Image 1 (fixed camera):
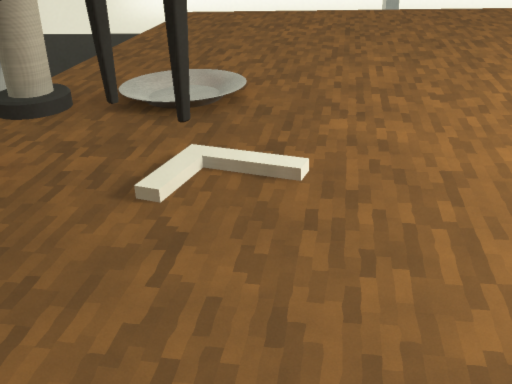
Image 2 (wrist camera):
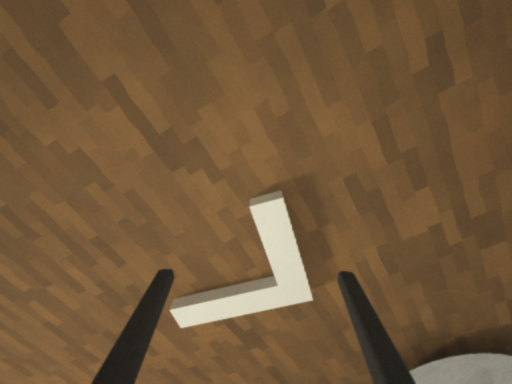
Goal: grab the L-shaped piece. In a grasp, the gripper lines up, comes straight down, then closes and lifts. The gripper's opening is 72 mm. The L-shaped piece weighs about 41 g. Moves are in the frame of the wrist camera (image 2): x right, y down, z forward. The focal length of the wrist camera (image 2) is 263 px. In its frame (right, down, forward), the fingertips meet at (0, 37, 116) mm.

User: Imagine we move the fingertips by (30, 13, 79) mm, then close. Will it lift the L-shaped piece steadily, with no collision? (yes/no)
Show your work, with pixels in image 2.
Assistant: Open fingertips: (248, 258) and (345, 260)
Their height above the table: 6 mm
Way in: clear.
The fingers overlap it by 6 mm from their tips.
Width at the pads: 23 mm
Once gripped, the pads press on it about 15° from head-on.
Weight: about 41 g
Center of mass: (254, 278), 30 mm horizontally from the middle of where it's gripped
The pads can hold that.
Answer: yes

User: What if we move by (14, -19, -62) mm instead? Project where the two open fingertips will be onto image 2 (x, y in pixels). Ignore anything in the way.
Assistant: (146, 274) and (497, 279)

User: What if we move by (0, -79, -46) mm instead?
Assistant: (120, 30) and (390, 32)
